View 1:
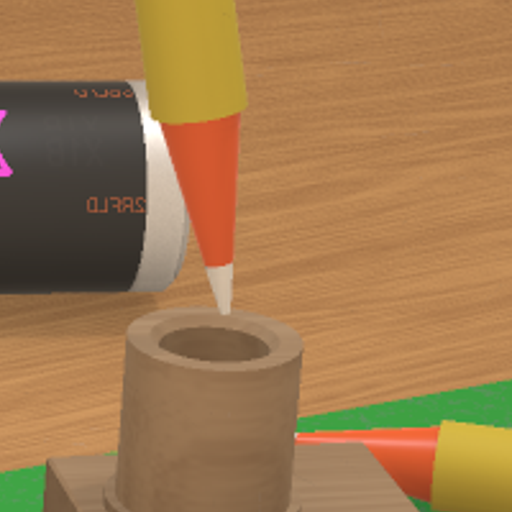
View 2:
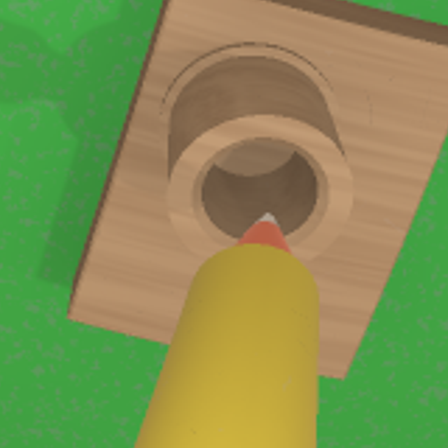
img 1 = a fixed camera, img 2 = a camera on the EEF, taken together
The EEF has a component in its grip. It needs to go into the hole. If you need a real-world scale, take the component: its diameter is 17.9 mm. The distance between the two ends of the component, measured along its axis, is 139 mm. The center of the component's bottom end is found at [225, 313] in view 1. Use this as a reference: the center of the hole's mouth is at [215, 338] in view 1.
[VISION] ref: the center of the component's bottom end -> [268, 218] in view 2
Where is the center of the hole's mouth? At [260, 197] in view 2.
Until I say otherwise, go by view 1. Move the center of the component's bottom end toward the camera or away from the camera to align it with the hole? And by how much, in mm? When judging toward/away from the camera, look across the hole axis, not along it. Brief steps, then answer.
View 1: leading end at [225, 313], hole at [215, 338]
View 2: leading end at [268, 218], hole at [260, 197]
Let g be the gap along the axis, d the offset away from view 1's camera, and s the offset to the right in view 1
s ≈ 1.5 mm
In view 1 it looks 4.6 mm out along the axis: 0.93 g + 0.36 d = 4.6
In view 2 it looks 3.8 mm out along the axis: 0.46 g - 0.65 d + 0.61 s = 3.8
Solving: g = 5.2 mm, d = -0.7 mm
=> Away, 0.7 mm
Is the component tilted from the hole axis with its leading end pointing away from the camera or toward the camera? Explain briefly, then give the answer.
If it were straight, the component would be seen about 70° from end-on
It's seen about 74° from end-on
Its tail end leans 74 - 70 = 4° away from the camera, so its leading end points toward the camera
=> Toward
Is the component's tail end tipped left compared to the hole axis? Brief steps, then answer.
Leading end at [225, 313]
50 mm back along its center line: [190, 48]
If it were straight, that would be at [246, 51]
The difference has a component of 55.6 px left
At about 5.53 px/mm, that's 55.6 / 5.53 = 10.1 mm
Its tail end leans asin(10.1 / 50) = 12° that way, so its leading end points right
=> Yes
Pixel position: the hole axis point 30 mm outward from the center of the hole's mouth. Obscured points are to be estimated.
[227, 182]
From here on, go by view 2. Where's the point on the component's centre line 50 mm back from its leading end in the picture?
[247, 335]
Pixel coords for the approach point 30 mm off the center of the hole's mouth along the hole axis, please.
[274, 285]
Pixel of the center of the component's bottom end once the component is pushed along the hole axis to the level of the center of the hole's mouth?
[265, 204]
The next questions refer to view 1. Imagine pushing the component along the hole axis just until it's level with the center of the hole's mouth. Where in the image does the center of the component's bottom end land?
[223, 339]
